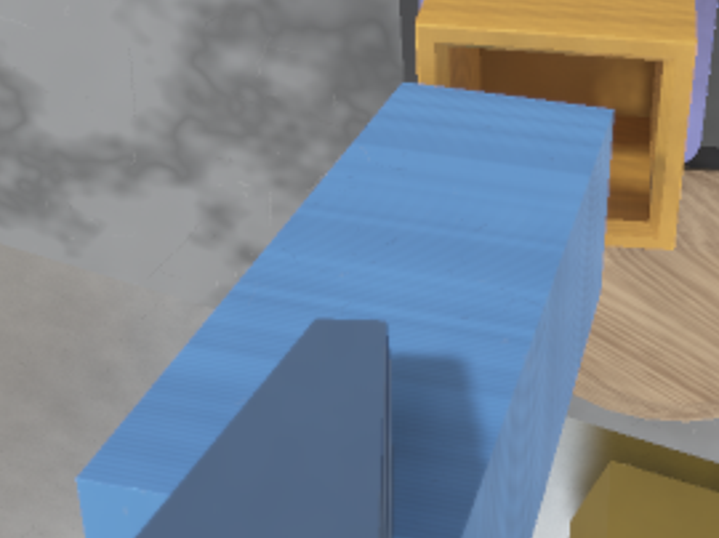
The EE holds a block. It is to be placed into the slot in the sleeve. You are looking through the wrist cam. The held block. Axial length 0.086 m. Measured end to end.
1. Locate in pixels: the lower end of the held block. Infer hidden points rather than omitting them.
(504, 189)
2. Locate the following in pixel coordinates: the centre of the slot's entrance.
(552, 145)
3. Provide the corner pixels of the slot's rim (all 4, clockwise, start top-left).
(446, 52), (663, 67), (648, 229), (452, 216)
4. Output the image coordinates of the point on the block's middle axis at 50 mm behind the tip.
(403, 391)
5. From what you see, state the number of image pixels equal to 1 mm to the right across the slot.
5.6
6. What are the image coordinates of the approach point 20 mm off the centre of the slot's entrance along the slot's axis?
(540, 223)
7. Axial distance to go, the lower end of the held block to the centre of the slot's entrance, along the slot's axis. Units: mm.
8.6 mm
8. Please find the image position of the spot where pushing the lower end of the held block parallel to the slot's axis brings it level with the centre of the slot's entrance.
(510, 157)
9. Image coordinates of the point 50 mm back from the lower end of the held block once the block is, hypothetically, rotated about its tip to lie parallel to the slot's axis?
(452, 443)
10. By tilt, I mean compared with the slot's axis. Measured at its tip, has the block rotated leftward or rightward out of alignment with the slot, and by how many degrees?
Rightward, 8°
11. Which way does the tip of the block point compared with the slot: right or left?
Right
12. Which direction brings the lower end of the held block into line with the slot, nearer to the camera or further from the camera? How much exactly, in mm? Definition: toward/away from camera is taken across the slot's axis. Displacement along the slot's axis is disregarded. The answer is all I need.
nearer, 4.2 mm
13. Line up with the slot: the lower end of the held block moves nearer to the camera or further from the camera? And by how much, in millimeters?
nearer, 4.2 mm
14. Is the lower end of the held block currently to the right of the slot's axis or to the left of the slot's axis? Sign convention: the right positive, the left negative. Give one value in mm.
-7.0
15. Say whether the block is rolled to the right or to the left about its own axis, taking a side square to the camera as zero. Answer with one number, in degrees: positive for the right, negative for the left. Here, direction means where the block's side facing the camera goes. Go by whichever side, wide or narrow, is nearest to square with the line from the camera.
-21
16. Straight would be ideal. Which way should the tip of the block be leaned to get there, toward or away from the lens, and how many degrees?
Toward the lens, 9°
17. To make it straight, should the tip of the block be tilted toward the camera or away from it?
The tip should be tilted 9° toward the camera.
